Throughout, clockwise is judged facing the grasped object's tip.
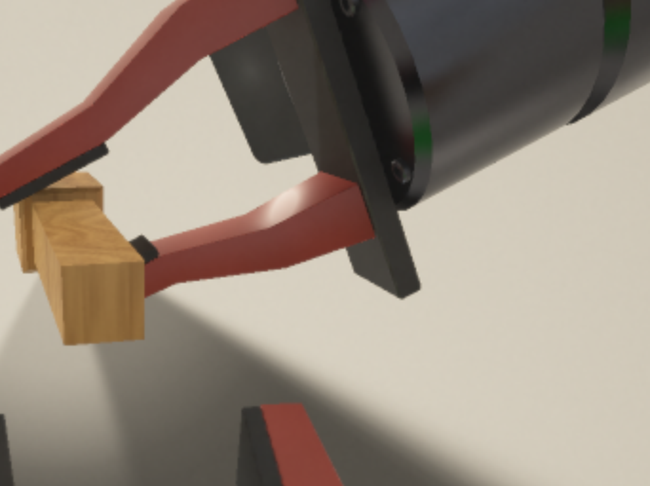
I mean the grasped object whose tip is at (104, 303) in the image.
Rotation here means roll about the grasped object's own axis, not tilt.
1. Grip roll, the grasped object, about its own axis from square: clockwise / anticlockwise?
Clockwise
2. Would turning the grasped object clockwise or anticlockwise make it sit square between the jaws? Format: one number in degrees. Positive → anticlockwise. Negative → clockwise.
26
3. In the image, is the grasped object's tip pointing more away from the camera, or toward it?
Toward
